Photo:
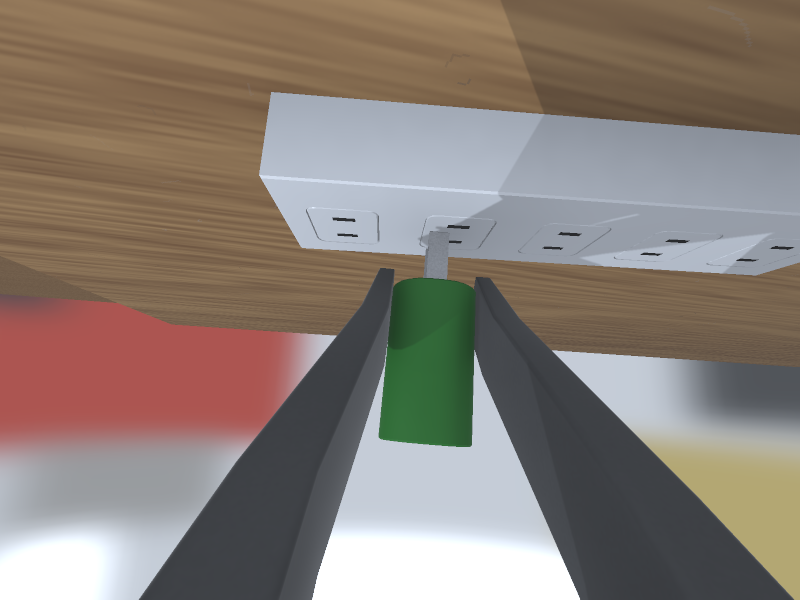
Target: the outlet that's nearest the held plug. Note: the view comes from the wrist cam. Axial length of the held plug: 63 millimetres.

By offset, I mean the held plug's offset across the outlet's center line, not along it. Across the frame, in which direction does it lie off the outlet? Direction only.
left
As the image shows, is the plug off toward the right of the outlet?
No
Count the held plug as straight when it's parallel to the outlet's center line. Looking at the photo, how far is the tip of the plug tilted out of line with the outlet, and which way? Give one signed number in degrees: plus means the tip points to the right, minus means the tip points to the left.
2°
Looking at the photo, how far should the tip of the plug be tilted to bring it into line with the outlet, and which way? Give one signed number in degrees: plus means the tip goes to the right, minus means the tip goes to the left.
-2°
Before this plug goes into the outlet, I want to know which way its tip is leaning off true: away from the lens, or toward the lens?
Away from the lens
